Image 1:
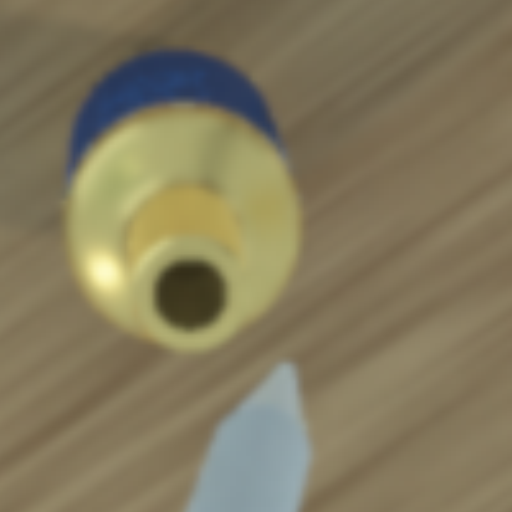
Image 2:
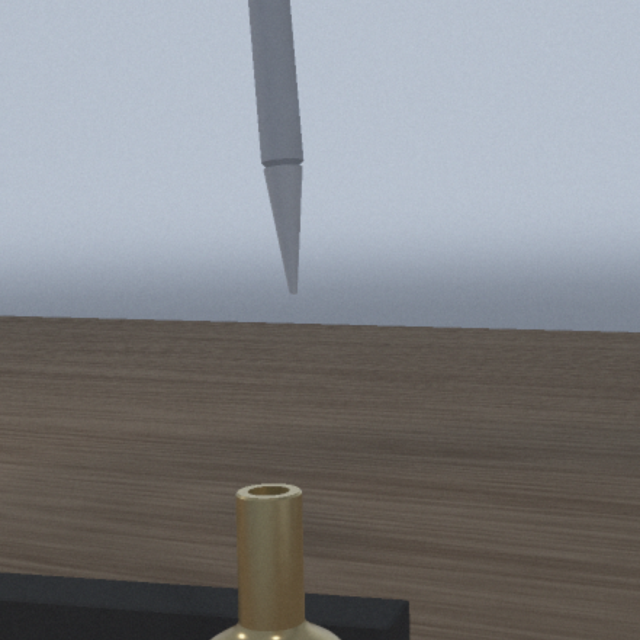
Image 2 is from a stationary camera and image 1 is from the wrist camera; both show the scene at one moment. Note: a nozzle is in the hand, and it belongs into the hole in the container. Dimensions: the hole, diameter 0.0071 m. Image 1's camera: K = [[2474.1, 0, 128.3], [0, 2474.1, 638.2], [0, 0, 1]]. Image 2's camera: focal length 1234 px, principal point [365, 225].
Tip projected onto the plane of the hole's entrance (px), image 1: [262, 271]
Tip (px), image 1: [285, 370]
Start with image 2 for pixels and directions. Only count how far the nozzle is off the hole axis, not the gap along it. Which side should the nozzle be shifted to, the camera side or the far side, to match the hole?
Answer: The far side, 5.1 mm.
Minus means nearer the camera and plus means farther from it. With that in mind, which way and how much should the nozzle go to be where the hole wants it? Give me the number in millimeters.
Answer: +5.1 mm
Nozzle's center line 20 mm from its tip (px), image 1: [263, 445]
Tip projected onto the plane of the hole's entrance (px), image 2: [298, 497]
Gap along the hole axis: 33.1 mm
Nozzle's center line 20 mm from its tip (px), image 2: [283, 172]
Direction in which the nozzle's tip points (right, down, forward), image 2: [0.09, 0.99, -0.11]
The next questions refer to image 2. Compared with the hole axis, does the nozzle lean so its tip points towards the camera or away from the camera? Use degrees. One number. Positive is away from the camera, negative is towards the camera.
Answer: -7.7
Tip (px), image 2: [293, 293]
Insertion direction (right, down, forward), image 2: [0.02, 1.00, 0.02]
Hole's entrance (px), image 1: [190, 294]
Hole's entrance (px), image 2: [268, 490]
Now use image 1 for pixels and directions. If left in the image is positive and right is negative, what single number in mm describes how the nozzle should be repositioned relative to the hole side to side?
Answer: +6.6 mm
